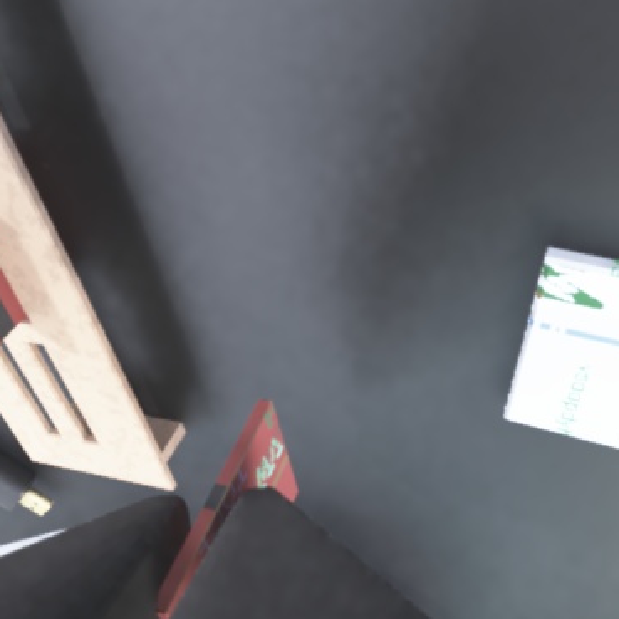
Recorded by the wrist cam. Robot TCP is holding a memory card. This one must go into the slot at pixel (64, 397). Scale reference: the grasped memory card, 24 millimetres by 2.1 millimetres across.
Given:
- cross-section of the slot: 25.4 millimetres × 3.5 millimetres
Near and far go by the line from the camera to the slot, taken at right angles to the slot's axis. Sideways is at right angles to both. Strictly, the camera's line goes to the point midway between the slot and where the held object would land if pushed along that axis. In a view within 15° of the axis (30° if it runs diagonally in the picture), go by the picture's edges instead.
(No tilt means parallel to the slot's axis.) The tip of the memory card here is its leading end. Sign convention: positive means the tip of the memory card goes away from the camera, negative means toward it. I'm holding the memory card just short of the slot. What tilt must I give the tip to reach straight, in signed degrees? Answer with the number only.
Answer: 3.3

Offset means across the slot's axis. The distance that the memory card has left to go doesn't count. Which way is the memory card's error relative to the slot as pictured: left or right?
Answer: Right

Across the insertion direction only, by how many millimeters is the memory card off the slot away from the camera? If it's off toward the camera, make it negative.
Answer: -27.2 mm

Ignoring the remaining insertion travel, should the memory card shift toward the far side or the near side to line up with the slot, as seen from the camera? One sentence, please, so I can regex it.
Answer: It should shift toward the far side.

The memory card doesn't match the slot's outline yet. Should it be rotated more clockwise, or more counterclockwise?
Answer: It should be rotated more counterclockwise.

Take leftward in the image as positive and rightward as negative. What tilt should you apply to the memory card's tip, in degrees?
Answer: -2.1°

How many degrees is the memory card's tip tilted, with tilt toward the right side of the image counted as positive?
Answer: -2.1°

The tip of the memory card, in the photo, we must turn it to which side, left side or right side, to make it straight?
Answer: right
